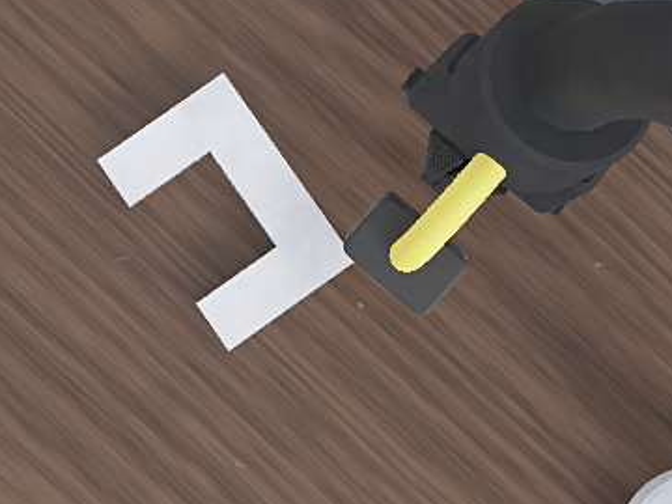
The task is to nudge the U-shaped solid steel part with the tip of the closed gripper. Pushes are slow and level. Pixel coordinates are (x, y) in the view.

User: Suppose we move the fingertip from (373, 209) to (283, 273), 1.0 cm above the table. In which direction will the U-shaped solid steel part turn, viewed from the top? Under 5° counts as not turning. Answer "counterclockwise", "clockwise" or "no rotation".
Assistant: clockwise

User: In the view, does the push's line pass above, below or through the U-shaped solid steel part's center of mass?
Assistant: Below it

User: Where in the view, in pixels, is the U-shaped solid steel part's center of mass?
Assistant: (236, 203)

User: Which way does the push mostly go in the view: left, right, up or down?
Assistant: left
